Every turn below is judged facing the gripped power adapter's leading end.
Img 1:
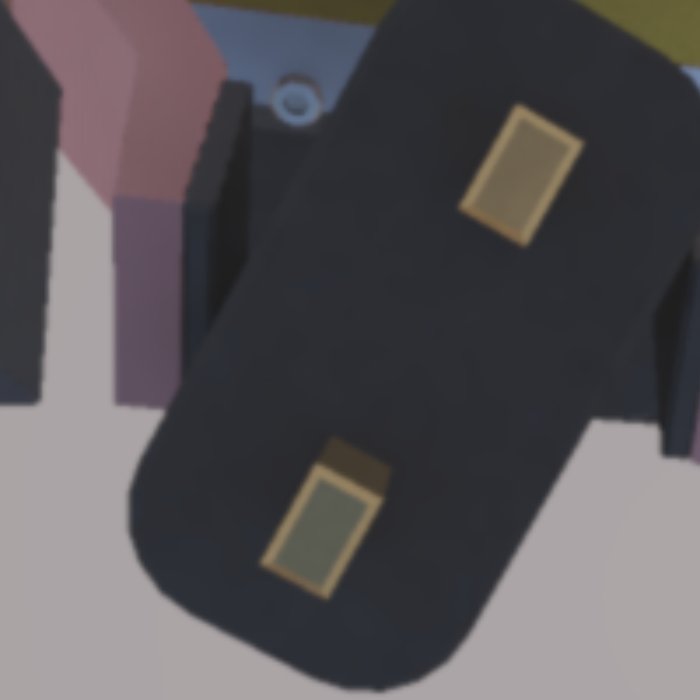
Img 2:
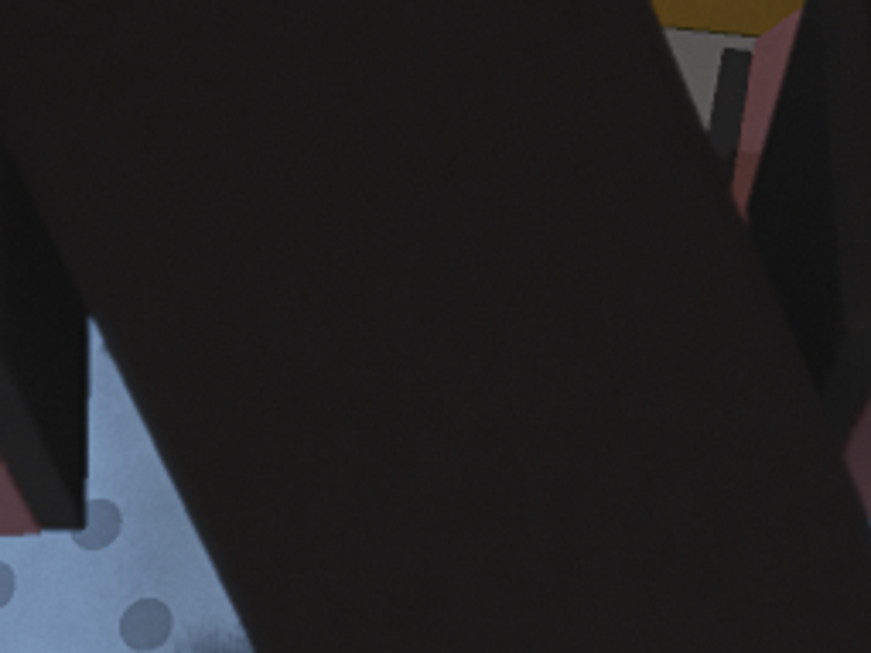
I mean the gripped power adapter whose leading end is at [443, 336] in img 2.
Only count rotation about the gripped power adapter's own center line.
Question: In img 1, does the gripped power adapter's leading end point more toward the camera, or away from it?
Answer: Toward
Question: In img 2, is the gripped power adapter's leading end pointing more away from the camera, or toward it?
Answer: Away
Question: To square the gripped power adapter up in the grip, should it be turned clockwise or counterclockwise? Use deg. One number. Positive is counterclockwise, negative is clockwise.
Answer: 24
